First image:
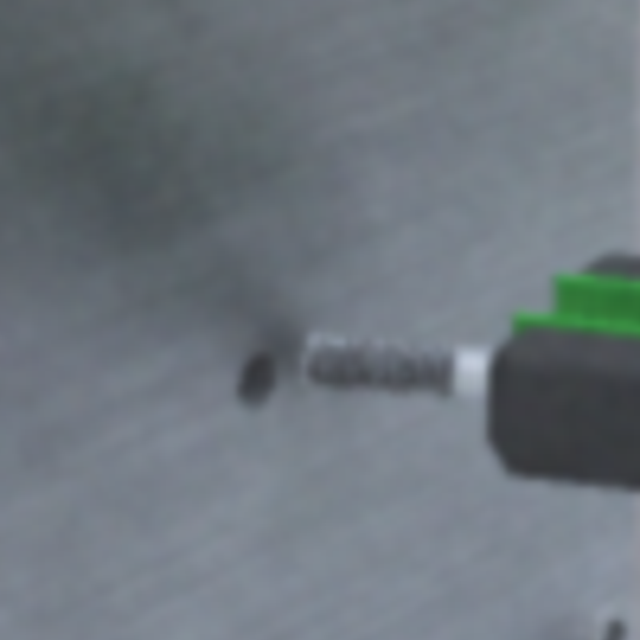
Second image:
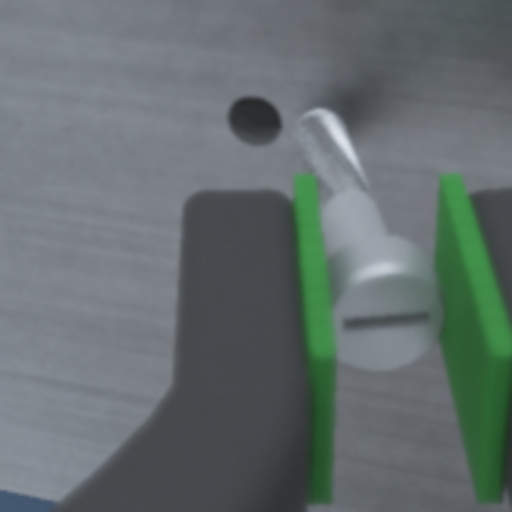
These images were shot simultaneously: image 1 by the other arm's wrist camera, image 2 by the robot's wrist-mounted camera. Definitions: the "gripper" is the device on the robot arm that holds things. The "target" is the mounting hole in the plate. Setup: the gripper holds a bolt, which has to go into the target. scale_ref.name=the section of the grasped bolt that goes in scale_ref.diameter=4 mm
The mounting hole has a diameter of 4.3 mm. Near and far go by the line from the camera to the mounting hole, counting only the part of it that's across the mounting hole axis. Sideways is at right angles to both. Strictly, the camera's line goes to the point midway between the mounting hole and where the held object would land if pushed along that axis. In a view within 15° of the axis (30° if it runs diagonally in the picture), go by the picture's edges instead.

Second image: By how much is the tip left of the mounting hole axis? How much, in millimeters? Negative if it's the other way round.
-5

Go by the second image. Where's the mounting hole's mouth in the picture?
(254, 121)

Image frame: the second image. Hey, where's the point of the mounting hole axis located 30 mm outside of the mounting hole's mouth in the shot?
(113, 376)

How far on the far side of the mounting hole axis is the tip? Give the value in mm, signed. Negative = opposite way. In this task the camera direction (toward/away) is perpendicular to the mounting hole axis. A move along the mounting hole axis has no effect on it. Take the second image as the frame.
-2

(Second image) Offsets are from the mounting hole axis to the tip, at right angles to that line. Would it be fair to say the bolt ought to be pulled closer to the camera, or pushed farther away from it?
pushed

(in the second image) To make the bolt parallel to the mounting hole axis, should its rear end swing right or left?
left

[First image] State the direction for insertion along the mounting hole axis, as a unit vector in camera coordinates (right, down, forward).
[-0.84, -0.19, 0.50]

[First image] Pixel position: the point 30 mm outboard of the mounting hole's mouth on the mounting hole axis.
(602, 475)

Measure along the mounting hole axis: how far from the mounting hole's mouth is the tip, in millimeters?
1 mm

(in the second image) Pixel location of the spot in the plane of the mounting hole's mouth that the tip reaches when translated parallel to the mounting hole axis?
(321, 127)

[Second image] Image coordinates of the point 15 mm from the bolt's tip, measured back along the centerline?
(360, 249)

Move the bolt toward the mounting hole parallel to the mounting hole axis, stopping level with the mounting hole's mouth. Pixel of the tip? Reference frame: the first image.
(302, 358)

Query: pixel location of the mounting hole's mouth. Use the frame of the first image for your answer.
(257, 382)

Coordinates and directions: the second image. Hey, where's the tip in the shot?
(318, 132)

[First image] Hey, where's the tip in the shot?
(311, 361)
